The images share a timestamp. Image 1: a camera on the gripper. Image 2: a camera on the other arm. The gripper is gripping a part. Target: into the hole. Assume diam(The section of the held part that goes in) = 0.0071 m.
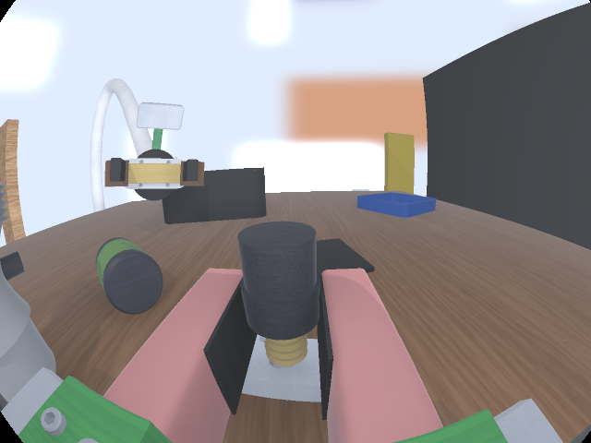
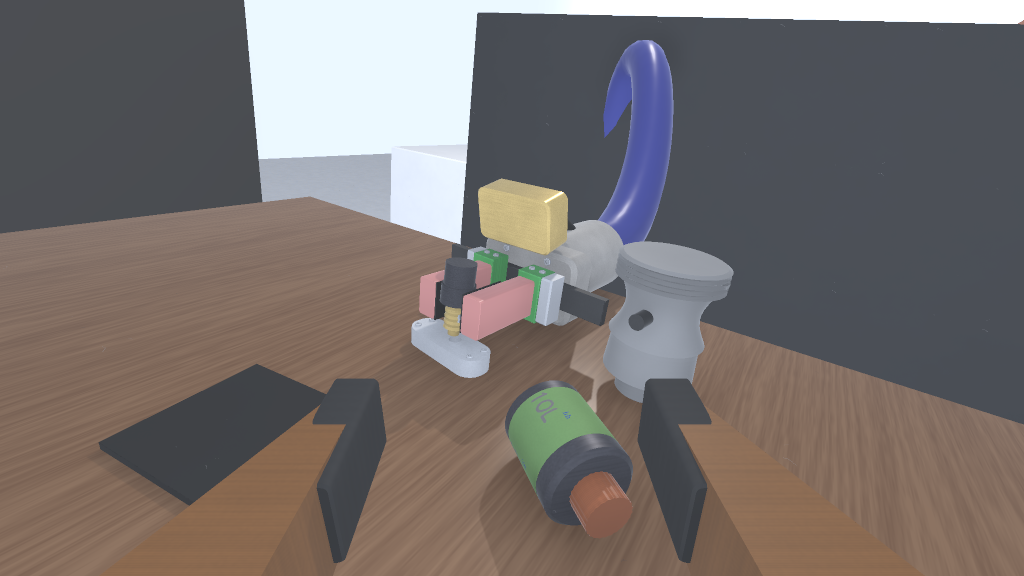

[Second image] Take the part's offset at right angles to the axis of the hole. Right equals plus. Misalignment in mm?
-1 mm
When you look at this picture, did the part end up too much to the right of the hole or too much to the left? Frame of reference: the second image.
left
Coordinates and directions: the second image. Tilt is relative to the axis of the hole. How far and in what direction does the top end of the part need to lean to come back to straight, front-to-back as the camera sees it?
2° toward the camera
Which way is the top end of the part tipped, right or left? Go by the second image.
It's tipped right.
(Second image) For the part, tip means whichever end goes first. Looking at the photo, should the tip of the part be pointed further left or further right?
It should be pointed further right.
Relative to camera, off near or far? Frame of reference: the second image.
Far
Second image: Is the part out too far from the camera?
Yes
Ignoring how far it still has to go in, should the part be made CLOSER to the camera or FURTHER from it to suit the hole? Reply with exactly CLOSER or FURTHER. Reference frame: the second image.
CLOSER
